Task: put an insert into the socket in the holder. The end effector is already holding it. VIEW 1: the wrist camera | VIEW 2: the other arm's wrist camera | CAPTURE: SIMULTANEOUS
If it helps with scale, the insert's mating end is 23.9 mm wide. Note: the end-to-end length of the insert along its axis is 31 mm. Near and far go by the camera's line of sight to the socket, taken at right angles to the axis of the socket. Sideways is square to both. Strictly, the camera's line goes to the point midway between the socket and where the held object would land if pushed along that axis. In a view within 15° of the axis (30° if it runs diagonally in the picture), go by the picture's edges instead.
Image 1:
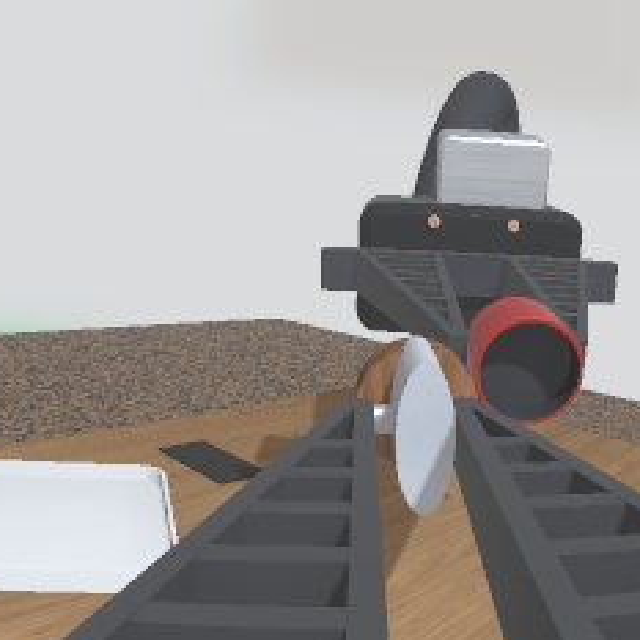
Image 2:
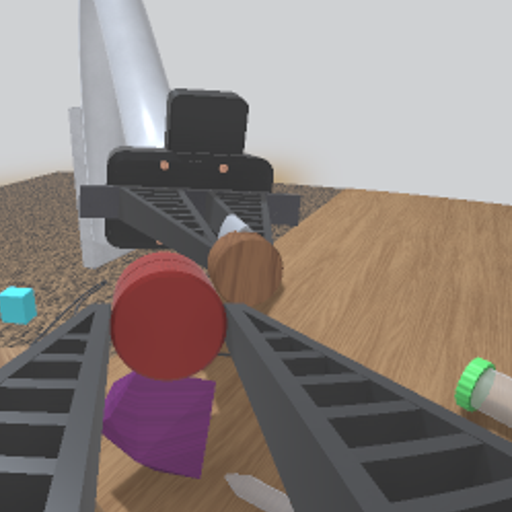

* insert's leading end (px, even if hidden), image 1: (412, 391)
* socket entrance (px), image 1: (529, 372)
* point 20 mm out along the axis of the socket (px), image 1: (546, 400)
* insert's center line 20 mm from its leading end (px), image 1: (420, 421)
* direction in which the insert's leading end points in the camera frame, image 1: [0.00, -0.22, 0.98]
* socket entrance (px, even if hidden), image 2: (163, 300)
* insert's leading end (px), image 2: (249, 273)
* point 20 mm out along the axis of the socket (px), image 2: (159, 283)
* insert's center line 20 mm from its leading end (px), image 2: (235, 257)
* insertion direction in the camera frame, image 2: [0.00, 0.19, -0.98]
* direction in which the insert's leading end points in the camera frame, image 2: [0.04, 0.26, -0.97]
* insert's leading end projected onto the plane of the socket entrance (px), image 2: (267, 292)
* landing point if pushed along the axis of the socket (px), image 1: (410, 358)
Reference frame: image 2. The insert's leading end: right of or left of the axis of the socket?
right
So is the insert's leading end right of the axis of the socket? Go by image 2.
yes
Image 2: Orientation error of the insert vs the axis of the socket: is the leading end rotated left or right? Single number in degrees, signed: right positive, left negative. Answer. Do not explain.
0
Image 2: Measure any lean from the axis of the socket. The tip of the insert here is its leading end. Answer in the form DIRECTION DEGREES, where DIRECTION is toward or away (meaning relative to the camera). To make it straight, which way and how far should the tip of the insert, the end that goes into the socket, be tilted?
toward 5
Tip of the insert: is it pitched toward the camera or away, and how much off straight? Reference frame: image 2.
Away, 5°
